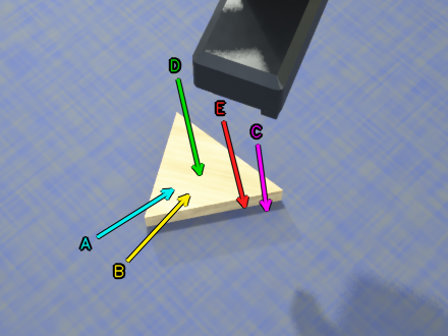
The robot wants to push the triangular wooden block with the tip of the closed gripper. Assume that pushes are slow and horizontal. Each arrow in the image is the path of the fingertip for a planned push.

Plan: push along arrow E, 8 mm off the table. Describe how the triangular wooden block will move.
It slides, and turns clockwise by about 30° (seen from above).
